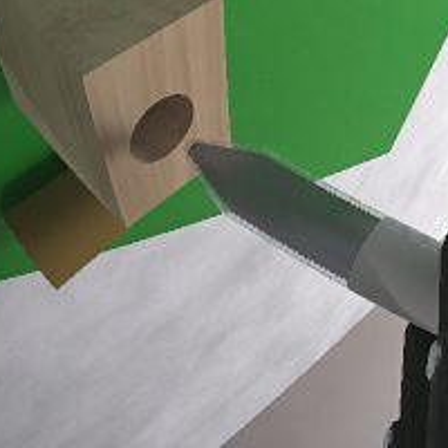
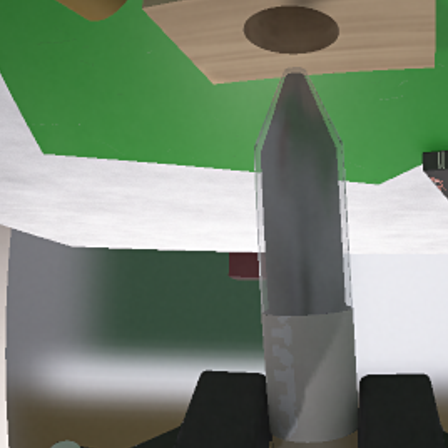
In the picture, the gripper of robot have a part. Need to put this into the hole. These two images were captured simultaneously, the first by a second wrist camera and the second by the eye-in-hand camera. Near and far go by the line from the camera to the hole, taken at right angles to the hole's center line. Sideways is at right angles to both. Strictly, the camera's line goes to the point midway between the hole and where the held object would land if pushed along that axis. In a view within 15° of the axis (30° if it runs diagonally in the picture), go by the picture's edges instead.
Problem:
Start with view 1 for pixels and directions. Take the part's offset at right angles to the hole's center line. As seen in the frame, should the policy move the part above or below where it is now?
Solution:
Below

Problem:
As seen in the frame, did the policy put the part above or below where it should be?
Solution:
Above

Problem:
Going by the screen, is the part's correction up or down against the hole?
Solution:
The correction is down on the screen.

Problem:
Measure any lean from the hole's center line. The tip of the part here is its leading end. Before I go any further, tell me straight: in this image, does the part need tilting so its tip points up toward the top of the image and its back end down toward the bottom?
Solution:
Yes
